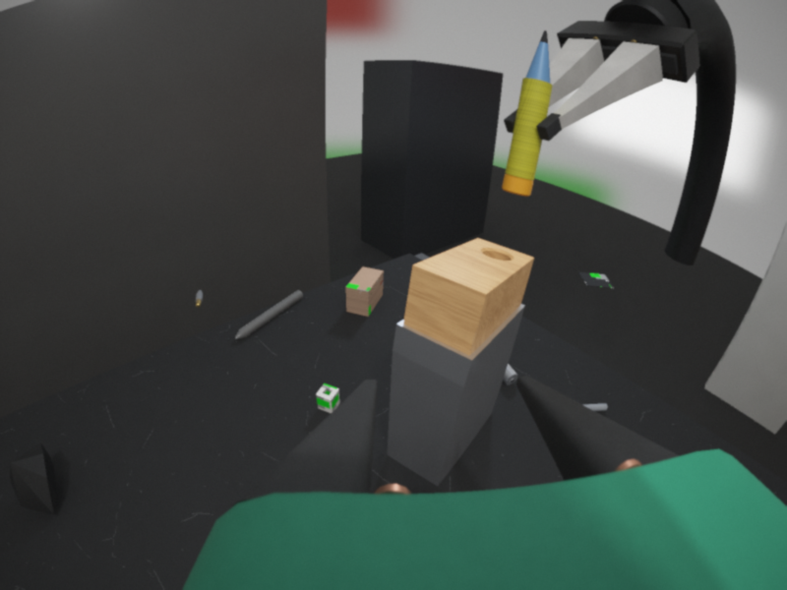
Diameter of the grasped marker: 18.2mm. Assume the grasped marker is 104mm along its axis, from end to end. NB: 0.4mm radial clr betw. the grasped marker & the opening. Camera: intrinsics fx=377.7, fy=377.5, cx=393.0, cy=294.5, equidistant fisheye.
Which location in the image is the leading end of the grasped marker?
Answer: [515, 192]
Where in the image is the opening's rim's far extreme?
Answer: [498, 249]
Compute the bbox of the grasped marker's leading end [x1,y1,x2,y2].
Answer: [503, 189, 528, 196]
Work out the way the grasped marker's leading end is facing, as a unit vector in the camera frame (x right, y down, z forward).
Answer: [-0.14, 0.89, 0.43]
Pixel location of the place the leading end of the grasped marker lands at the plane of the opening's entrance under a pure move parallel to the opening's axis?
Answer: [502, 253]
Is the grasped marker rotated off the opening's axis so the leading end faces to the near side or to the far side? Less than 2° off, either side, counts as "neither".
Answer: neither
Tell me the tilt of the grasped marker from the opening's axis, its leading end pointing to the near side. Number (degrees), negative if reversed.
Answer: +1
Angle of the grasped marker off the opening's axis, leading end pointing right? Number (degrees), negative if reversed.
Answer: -1
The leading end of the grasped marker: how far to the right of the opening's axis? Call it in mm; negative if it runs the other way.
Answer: +3
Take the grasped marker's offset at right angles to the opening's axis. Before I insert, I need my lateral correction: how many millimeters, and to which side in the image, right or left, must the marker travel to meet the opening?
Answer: 3 mm, left
